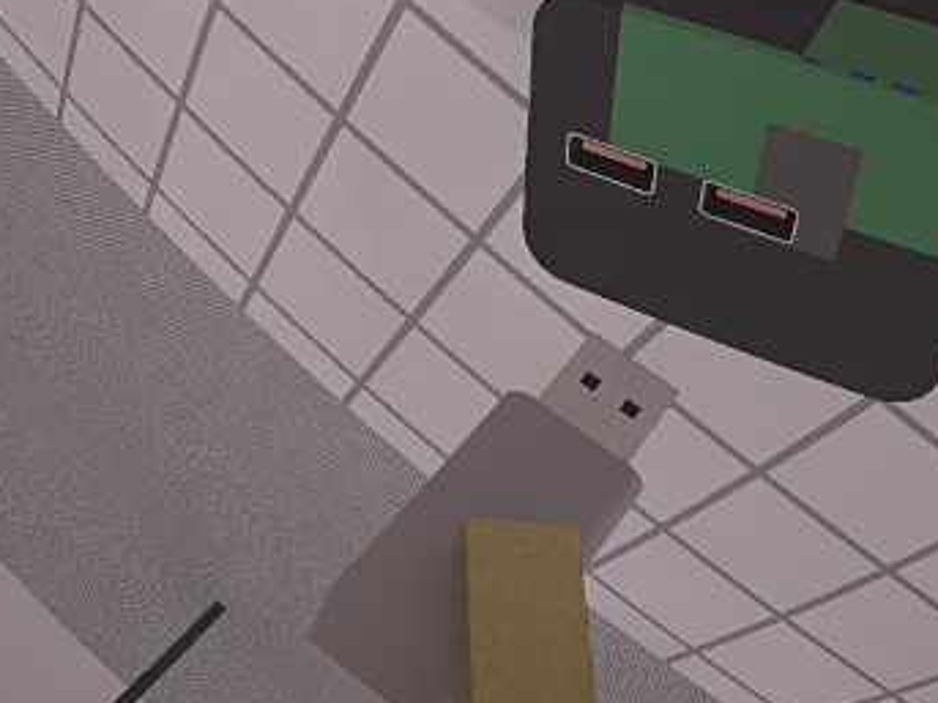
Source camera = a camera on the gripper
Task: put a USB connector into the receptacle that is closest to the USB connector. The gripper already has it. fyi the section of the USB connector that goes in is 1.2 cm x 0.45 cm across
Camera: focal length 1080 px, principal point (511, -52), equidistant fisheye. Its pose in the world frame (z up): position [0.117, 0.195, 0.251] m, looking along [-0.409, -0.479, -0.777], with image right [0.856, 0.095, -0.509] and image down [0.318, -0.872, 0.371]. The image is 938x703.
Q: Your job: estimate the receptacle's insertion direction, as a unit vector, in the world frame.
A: [0.00, 0.00, -1.00]
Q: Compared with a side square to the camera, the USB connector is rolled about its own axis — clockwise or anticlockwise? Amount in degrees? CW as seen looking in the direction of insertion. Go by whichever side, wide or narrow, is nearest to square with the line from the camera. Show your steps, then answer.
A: Across its tip, its midline runs from (588, 339) to (674, 399)
Square to the camera, that would run from (588, 338) to (673, 400)
So it's rolled about 2° anticlockwise
Final answer: anticlockwise, 2°
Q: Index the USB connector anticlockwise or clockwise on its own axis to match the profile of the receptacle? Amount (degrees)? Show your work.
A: Across its tip, its midline runs from (588, 339) to (674, 399)
Matched to the receptacle, that would run from (585, 347) to (677, 391)
So it's rolled about 16° clockwise
Final answer: anticlockwise, 16°
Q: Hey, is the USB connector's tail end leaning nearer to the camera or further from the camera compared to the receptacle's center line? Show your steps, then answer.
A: If it were straight, the USB connector would be seen about 51° from end-on
It's seen about 58° from end-on
Its tail end leans 58 - 51 = 7° further from the camera, so its tip points nearer to the camera
Final answer: further
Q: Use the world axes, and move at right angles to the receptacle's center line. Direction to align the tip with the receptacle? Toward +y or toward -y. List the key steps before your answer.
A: Move to the right ≈ 1.5 mm, along [0.98, -0.20, 0.00]
Move further from the camera ≈ -4.2 mm, along [-0.20, -0.98, 0.00]
y: 1.5 × -0.2 + -4.2 × -0.98 = 3.8 mm
Final answer: +y
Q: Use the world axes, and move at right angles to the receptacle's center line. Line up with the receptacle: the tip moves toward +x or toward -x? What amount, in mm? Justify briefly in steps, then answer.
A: Move to the right ≈ 1.5 mm, along [0.98, -0.20, 0.00]
Move further from the camera ≈ -4.2 mm, along [-0.20, -0.98, 0.00]
x: 1.5 × 0.98 + -4.2 × -0.2 = 2.3 mm
Final answer: +x, 2.3 mm
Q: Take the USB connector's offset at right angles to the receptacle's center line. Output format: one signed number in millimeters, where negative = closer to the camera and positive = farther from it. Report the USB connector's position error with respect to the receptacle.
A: 4.2
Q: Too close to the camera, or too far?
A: Too far.
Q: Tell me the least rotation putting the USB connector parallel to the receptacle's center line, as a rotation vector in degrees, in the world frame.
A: [-6, 4, 0]
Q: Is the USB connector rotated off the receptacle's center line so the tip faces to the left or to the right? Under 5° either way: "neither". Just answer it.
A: neither
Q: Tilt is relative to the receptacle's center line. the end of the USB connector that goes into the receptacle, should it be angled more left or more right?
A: left
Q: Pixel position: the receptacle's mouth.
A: (748, 211)
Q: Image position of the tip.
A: (631, 369)
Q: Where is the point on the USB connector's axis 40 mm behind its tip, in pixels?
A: (410, 638)
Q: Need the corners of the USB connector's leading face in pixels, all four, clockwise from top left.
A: (593, 329), (681, 390), (667, 407), (583, 348)
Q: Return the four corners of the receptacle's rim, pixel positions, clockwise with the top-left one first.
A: (706, 181), (797, 212), (790, 242), (700, 211)
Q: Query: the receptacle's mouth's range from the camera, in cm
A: 14.2 cm
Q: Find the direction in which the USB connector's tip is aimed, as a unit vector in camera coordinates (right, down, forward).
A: [0.57, -0.43, 0.70]
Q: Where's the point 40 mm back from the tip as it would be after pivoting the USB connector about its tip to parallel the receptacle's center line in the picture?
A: (434, 638)
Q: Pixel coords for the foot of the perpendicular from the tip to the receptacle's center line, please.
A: (655, 357)
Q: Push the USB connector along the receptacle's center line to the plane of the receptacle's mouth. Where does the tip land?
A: (725, 226)
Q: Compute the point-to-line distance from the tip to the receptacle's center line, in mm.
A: 4.4 mm
